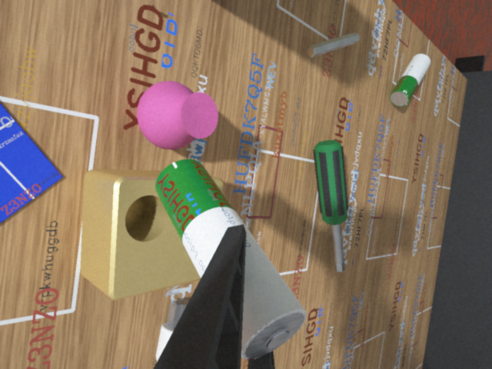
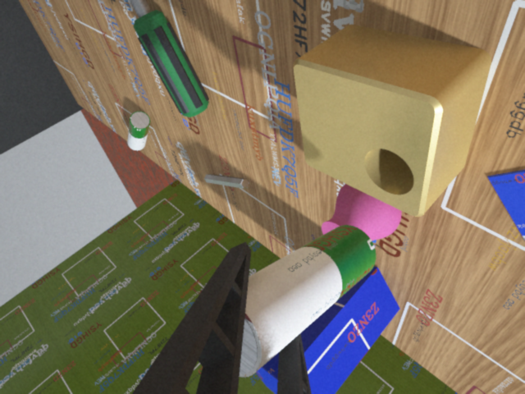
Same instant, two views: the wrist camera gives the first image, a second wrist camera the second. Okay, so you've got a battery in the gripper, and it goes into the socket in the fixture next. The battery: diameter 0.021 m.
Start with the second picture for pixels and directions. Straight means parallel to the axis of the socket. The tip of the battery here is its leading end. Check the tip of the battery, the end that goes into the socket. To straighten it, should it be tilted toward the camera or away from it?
Toward the camera
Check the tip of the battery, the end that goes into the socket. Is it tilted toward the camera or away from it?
Away from it
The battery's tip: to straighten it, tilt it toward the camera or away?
Toward, by 30.3°.
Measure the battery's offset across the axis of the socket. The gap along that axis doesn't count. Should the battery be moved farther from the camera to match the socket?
No
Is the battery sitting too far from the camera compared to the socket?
Yes
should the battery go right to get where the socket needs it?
no
